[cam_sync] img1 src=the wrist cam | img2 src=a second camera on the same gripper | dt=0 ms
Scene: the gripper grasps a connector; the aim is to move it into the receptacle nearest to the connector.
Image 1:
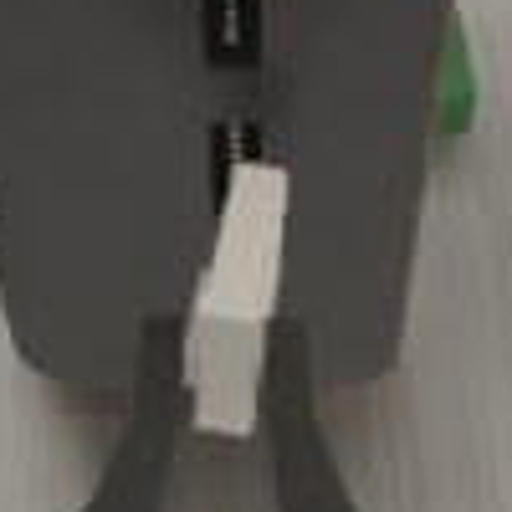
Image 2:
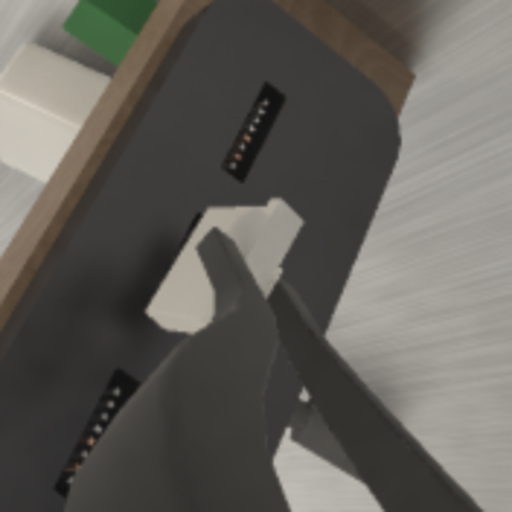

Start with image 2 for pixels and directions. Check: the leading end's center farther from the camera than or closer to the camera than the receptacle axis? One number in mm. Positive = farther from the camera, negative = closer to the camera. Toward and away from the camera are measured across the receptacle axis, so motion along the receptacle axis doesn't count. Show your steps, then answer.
Image 2: leading end at (187, 267), receptacle at (183, 269)
Image 1: leading end at (258, 223), receptacle at (235, 175)
Let g be the gap along the axis, d the offset away from image 2's camera, and s the offset downward in image 2
s ≈ -0.2 mm
In image 2 it looks 0.6 mm out along the axis: 0.51 g + 0.86 d = 0.6
In image 1 it looks 4.4 mm out along the axis: 0.87 g + 0.38 d - 0.31 s = 4.4
Solving: g = 6.3 mm, d = -3.0 mm
So: -3.0

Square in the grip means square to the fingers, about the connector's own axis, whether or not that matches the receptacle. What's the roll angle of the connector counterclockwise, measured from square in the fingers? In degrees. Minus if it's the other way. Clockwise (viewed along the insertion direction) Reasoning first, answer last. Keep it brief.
Across its leading end, its midline runs from (154, 321) to (217, 216)
Square in the fingers, that would run from (155, 321) to (217, 216)
So it's rolled about 1° clockwise
So: -1
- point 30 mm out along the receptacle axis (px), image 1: (230, 478)
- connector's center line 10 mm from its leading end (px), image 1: (237, 315)
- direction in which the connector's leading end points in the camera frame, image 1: [0.21, -0.76, 0.61]
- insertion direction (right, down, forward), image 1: [0.03, -0.83, 0.55]
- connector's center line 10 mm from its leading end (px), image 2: (228, 269)
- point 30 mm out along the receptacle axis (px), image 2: (299, 234)
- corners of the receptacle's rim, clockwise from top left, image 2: (197, 210), (221, 228), (169, 332), (143, 313)
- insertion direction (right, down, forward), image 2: [-0.38, 0.31, 0.87]
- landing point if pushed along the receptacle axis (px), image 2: (166, 273)
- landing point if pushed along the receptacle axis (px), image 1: (258, 164)

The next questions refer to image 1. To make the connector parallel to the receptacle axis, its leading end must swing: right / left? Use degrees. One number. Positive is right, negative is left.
-10

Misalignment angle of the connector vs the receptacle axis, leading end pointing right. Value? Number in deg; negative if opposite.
10

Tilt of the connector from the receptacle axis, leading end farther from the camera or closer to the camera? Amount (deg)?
5 deg farther
